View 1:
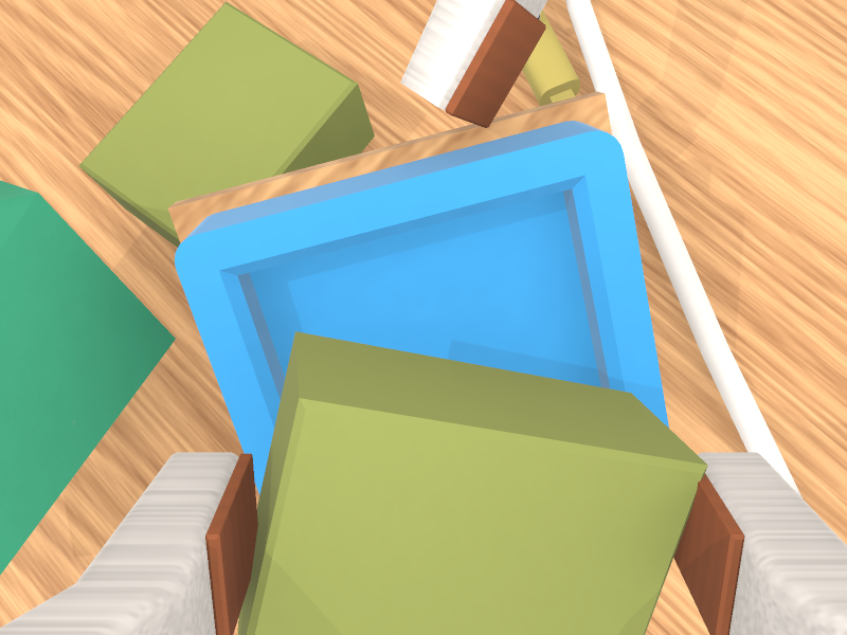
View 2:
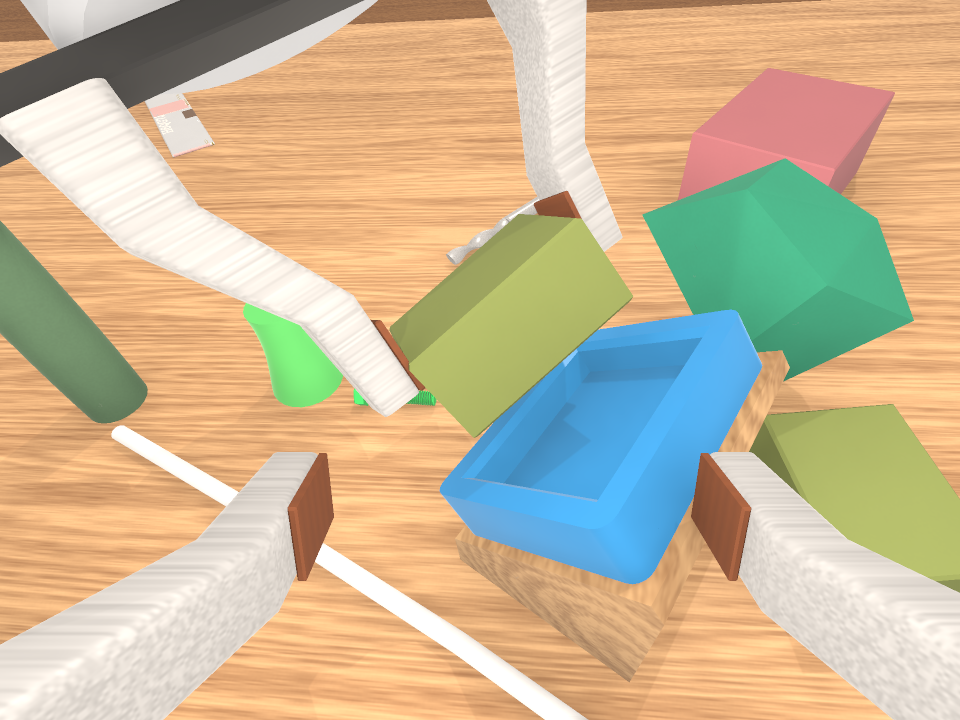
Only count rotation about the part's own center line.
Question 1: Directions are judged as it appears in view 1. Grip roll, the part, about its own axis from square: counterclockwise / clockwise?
Clockwise
